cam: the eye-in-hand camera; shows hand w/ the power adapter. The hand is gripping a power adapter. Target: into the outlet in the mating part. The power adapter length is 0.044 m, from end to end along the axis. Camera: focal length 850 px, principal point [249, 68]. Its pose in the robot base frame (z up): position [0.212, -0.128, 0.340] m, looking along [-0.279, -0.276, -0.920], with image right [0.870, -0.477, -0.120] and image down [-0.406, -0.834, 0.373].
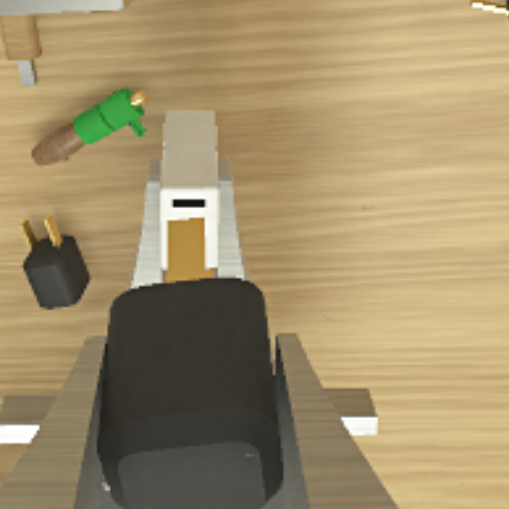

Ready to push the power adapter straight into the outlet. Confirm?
No. Tilt the power adapter's back end 10 deg towards the camera, pivoting on its tip. Roll it 7 deg clockwise, as seen from its back end. Move the power adapter 12.0 mm away from the camera. Then slide it straight in.
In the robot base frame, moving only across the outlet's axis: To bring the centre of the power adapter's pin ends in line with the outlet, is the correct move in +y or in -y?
-y
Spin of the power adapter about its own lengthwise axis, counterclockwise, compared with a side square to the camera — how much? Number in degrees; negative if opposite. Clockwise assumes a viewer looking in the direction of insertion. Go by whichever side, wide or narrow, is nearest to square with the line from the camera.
+7
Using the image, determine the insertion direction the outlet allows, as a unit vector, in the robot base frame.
[-0.15, 0.10, -0.98]
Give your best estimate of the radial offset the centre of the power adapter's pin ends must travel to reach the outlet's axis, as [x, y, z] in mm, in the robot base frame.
[-6.4, -10.2, -0.1]
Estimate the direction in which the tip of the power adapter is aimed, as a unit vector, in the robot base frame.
[-0.07, 0.25, -0.97]
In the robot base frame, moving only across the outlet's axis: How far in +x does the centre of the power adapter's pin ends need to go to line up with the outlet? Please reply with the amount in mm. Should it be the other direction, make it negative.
-6.4
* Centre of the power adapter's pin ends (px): [190, 247]
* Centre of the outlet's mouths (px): [189, 229]
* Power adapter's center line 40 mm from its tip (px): [193, 457]
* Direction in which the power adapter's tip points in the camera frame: [-0.07, -0.54, 0.84]
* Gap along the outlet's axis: 23.4 mm
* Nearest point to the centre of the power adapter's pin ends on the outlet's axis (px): [188, 302]
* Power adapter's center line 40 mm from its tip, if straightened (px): [189, 423]
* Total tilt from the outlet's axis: 10 deg
